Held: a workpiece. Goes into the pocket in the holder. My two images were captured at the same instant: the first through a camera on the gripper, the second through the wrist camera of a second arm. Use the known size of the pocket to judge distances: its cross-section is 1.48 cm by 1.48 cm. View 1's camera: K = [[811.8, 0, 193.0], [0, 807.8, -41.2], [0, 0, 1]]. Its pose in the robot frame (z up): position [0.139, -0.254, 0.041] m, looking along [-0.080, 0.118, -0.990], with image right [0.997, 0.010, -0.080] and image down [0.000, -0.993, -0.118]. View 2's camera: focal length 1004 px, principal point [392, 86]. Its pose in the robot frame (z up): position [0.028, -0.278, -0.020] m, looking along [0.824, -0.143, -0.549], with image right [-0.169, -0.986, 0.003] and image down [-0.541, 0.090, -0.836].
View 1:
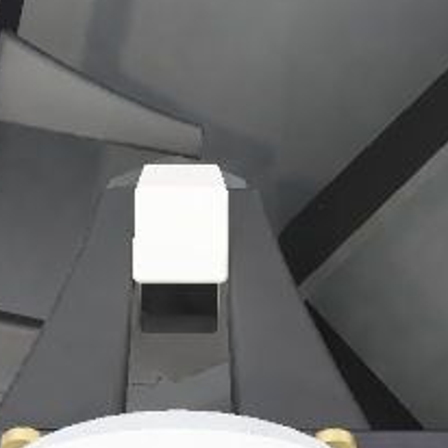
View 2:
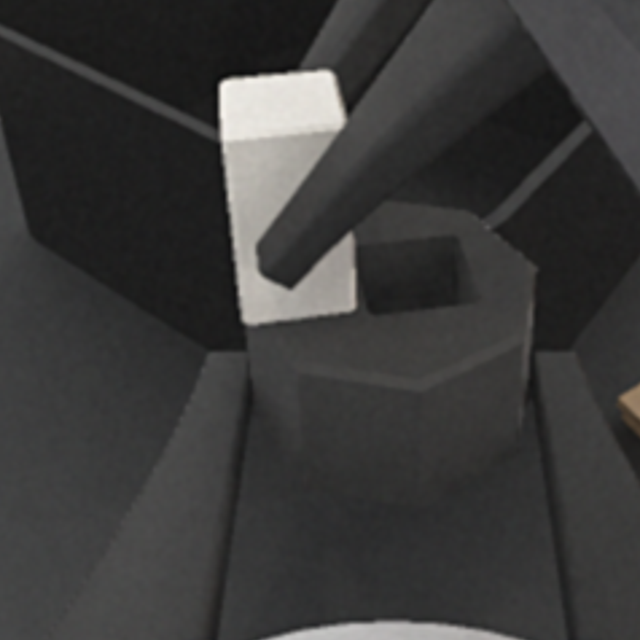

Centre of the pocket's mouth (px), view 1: [179, 291]
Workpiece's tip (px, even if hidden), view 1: [181, 203]
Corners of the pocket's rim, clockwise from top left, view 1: [139, 249], [219, 249], [219, 333], [138, 332]
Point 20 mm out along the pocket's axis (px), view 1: [178, 327]
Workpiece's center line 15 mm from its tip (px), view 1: [180, 218]
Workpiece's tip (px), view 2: [295, 285]
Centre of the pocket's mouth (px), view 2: [414, 273]
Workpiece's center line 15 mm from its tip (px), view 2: [288, 189]
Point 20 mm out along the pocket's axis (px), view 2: [414, 144]
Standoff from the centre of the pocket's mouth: 0.2 mm
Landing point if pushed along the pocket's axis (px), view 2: [295, 286]
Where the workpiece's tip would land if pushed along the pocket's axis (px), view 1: [181, 202]
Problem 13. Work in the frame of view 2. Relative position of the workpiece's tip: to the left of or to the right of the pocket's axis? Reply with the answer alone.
Left
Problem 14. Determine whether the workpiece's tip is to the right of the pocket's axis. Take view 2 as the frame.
No
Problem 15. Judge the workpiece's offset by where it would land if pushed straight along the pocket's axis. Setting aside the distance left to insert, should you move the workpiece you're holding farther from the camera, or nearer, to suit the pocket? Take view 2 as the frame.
Farther
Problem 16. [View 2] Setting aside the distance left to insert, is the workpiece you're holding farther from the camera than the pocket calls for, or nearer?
Nearer
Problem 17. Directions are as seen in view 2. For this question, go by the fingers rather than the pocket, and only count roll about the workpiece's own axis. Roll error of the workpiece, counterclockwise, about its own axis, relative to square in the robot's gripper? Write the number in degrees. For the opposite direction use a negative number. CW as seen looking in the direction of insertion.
0
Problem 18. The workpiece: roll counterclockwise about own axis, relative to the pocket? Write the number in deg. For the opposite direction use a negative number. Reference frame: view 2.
0
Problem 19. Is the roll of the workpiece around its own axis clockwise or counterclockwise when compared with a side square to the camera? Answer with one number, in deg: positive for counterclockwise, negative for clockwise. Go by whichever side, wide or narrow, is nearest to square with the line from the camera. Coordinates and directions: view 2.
2
